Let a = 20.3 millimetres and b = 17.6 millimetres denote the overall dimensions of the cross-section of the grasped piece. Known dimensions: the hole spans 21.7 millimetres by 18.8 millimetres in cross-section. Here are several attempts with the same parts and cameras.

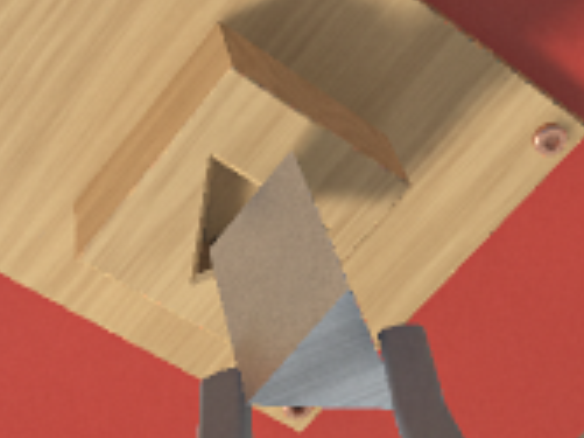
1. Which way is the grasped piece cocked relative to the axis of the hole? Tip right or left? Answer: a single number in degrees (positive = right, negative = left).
-1
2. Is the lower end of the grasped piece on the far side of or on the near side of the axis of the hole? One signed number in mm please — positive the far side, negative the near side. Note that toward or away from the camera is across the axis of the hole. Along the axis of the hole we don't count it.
-4.2
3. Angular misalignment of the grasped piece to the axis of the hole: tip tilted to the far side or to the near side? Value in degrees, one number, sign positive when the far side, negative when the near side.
3
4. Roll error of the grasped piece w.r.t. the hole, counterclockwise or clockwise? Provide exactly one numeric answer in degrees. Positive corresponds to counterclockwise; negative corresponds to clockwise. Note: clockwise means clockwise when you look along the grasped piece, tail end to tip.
-30
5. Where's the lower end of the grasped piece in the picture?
(279, 219)
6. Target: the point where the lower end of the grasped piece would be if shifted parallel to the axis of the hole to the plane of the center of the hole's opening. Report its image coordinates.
(271, 192)
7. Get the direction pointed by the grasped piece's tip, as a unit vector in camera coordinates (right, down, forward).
[-0.13, -0.46, 0.88]

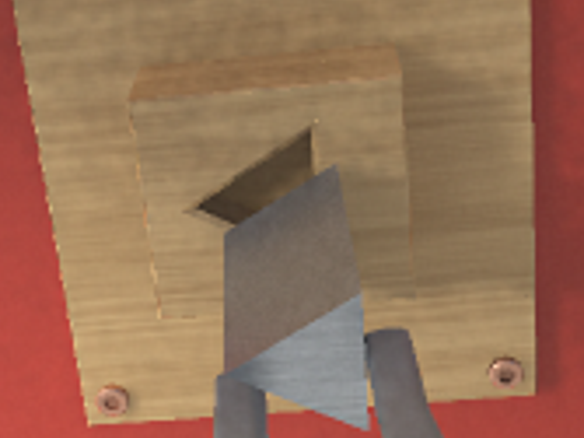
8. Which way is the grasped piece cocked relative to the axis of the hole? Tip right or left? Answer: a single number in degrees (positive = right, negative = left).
-3
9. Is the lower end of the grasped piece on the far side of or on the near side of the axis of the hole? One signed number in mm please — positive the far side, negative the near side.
3.4
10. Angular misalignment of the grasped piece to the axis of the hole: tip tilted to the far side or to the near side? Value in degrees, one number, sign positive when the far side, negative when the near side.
-3
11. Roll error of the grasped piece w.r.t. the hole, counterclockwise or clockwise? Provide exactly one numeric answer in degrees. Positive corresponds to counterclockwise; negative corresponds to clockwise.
-1
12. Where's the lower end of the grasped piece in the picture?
(301, 226)
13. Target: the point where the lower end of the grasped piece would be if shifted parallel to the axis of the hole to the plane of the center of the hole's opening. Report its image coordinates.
(301, 224)
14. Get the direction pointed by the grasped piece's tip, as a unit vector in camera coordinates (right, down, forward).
[0.00, -0.43, 0.90]

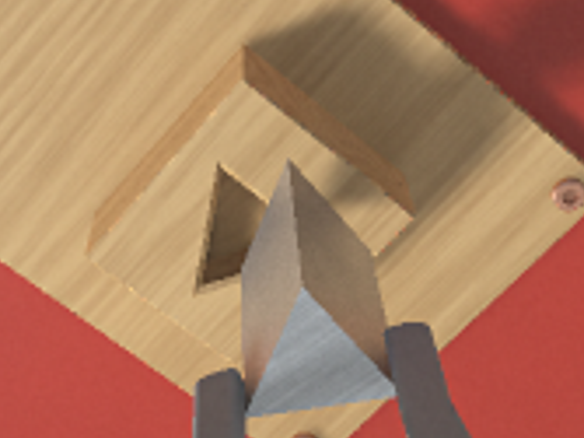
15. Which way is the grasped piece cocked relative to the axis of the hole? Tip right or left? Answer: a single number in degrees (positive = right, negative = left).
-1
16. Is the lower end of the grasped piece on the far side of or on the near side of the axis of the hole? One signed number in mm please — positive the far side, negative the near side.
-6.8
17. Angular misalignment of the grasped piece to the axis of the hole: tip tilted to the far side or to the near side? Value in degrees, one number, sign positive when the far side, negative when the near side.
-1
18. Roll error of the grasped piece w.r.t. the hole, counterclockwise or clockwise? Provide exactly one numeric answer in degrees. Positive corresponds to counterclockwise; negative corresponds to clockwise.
-10
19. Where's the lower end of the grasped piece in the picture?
(299, 227)
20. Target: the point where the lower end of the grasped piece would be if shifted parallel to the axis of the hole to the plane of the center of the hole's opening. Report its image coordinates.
(296, 197)
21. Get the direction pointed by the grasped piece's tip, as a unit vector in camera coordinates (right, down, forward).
[0.00, -0.43, 0.90]

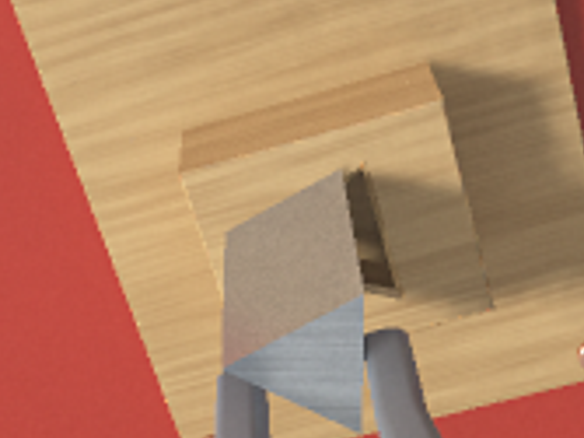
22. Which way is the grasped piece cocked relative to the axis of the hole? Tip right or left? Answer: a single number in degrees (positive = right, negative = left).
0
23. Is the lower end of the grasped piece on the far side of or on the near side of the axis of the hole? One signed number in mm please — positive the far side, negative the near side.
-3.3
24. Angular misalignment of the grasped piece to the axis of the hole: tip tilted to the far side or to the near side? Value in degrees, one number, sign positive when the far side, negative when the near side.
1
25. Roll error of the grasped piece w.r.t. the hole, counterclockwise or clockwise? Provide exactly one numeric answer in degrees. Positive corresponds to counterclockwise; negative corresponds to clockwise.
-15
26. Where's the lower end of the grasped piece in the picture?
(302, 230)
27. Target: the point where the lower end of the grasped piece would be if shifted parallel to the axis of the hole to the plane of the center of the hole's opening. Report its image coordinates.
(301, 229)
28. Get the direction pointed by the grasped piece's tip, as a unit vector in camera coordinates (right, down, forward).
[0.01, -0.42, 0.91]

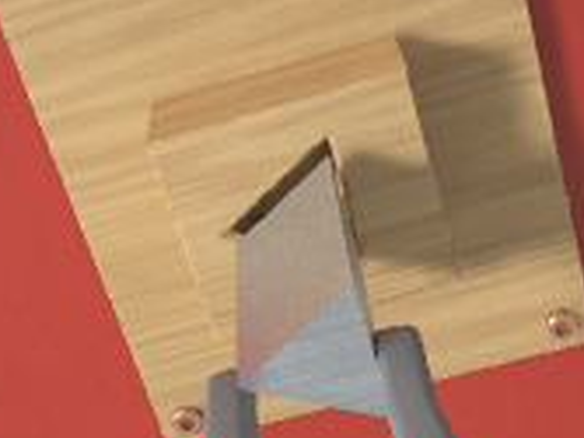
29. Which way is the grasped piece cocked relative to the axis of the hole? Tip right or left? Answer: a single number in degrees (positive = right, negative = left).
0
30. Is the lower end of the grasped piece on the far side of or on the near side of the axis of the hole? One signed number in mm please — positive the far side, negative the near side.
0.0
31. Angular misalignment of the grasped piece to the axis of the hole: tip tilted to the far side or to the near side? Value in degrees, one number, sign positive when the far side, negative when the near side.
0
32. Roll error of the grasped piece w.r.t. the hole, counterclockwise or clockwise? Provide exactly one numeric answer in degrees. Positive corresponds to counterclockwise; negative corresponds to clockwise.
0
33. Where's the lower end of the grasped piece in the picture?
(309, 224)
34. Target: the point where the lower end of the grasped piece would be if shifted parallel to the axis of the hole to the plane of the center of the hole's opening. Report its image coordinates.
(307, 213)
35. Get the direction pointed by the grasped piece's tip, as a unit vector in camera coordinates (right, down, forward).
[0.00, -0.43, 0.90]

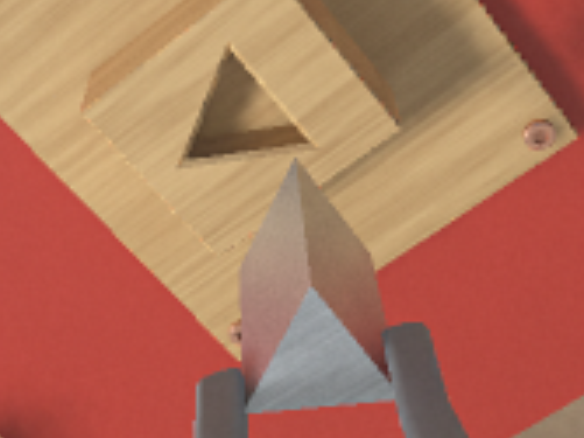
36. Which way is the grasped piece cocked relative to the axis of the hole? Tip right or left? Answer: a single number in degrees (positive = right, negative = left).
0
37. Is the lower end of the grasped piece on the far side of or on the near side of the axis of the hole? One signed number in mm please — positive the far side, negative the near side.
6.2
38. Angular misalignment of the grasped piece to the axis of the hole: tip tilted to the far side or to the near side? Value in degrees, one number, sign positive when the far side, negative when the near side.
3
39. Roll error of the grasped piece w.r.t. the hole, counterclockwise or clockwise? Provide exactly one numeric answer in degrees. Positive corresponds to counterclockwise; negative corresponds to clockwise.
-3
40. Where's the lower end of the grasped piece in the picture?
(301, 226)
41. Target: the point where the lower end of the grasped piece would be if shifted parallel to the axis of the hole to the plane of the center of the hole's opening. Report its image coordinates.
(294, 151)
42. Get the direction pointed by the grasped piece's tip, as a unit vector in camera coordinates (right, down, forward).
[0.00, -0.43, 0.90]
